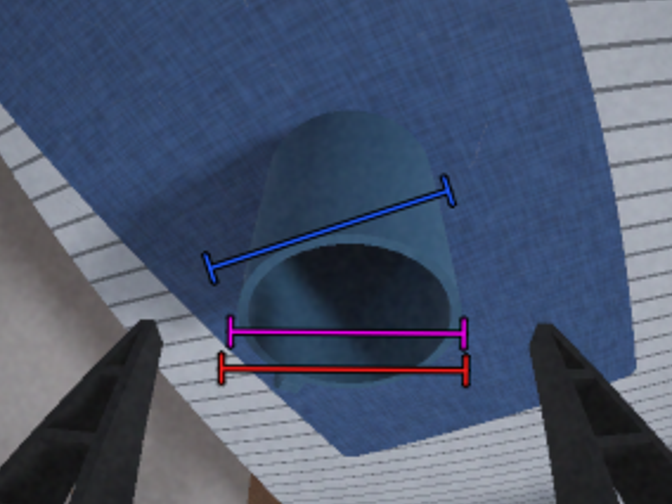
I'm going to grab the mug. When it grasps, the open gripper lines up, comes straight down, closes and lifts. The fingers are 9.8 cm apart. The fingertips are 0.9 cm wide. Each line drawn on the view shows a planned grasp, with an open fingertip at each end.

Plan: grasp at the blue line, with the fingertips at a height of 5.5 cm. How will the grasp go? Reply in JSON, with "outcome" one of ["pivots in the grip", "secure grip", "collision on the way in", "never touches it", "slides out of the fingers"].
{"outcome": "secure grip"}
